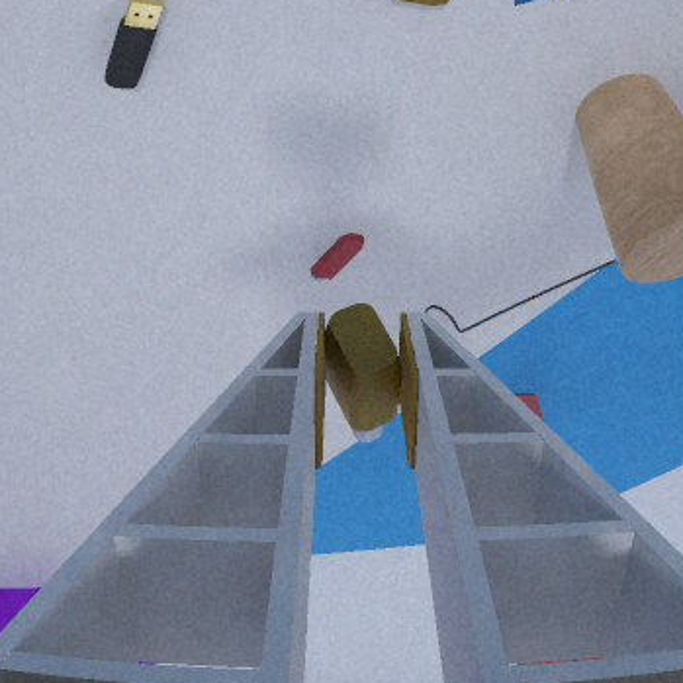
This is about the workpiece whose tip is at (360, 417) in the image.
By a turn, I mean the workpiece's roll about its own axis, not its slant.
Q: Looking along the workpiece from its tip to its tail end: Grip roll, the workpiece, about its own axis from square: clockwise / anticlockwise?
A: clockwise
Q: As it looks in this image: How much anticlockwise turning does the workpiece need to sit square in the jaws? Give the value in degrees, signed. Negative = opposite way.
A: -25
